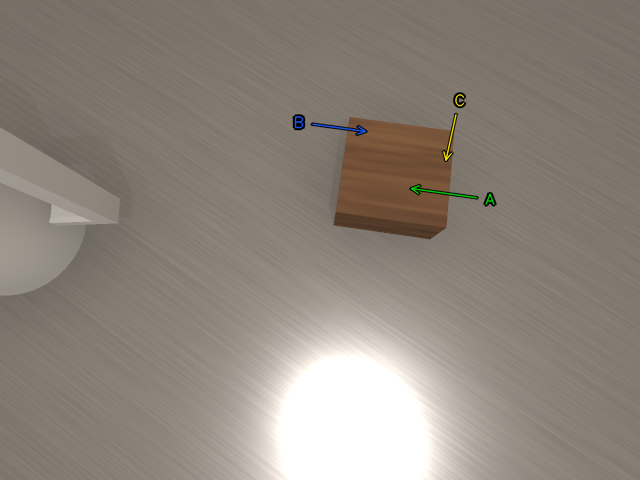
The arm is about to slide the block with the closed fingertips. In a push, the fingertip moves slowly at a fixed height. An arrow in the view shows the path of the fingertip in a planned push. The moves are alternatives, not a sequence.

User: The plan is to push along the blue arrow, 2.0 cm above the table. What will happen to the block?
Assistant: It slides, and turns clockwise by about 20° (seen from above).

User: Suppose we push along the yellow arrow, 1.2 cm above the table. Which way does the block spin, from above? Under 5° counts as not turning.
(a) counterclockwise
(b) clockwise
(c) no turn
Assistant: b

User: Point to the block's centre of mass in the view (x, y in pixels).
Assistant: (391, 180)
